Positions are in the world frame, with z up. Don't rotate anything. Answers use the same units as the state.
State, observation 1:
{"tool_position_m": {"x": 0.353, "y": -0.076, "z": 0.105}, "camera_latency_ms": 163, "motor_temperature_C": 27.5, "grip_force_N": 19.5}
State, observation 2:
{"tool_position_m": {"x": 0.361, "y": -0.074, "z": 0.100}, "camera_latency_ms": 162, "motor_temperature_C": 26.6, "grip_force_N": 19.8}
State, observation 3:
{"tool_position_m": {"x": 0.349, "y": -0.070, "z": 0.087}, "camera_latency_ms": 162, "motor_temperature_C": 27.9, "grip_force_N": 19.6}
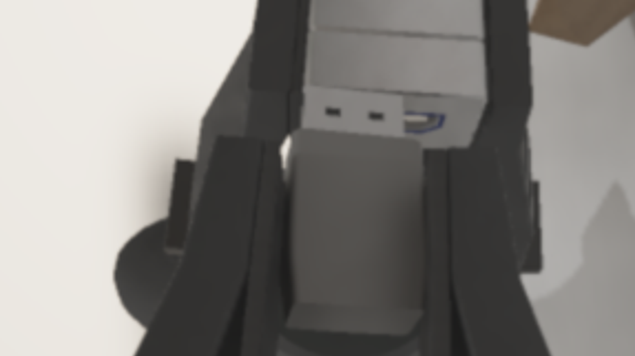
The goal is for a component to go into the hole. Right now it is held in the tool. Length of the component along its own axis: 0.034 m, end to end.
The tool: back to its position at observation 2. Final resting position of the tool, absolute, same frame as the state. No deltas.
{"x": 0.361, "y": -0.074, "z": 0.100}
